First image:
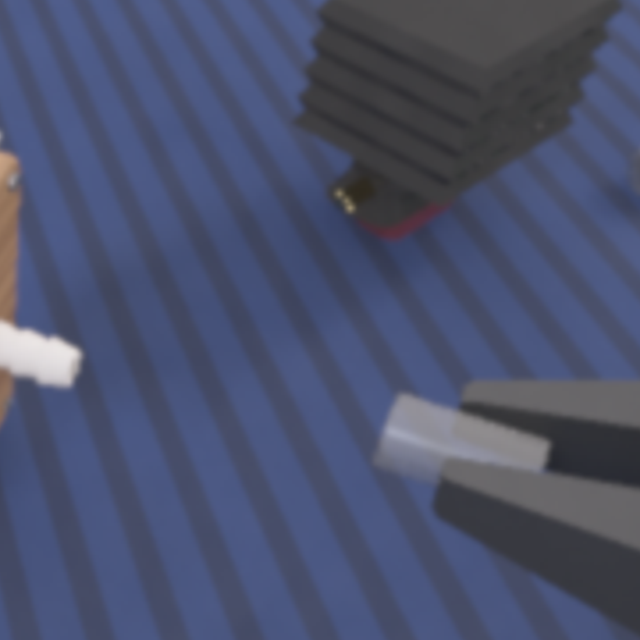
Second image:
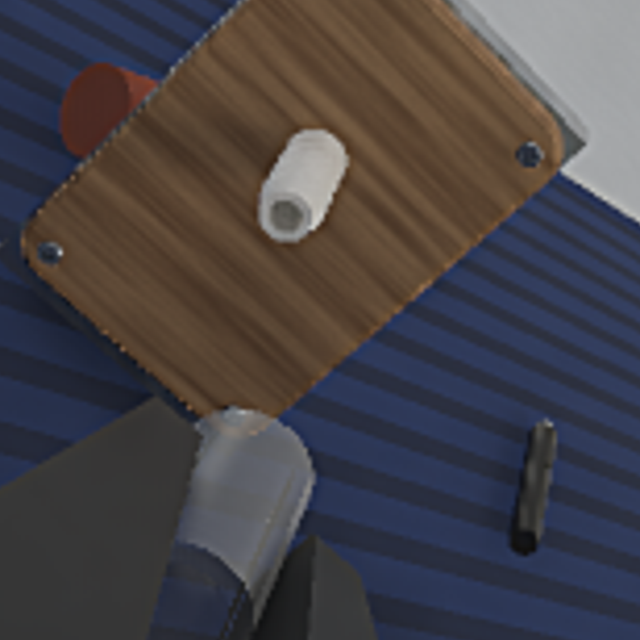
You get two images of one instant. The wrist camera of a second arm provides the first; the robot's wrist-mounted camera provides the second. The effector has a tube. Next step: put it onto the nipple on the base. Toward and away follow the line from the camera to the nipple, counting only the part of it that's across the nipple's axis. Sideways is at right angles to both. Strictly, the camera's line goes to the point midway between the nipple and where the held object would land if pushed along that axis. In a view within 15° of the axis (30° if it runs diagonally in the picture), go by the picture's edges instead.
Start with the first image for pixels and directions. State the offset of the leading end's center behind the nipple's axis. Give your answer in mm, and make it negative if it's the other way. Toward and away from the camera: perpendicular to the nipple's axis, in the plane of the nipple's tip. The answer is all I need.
4
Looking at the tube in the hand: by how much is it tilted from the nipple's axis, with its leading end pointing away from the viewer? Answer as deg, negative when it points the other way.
3
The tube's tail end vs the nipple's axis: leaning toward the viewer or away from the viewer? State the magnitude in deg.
Toward, 3°
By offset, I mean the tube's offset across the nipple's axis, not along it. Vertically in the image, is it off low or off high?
High
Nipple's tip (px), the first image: (72, 368)
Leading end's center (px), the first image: (385, 429)
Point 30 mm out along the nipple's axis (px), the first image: (218, 416)
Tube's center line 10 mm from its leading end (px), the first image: (441, 448)
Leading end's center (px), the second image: (245, 470)
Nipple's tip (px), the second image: (285, 216)
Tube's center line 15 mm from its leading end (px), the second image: (206, 546)
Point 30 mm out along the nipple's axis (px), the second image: (236, 310)
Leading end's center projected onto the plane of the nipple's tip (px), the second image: (338, 247)
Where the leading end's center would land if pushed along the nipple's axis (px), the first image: (88, 335)
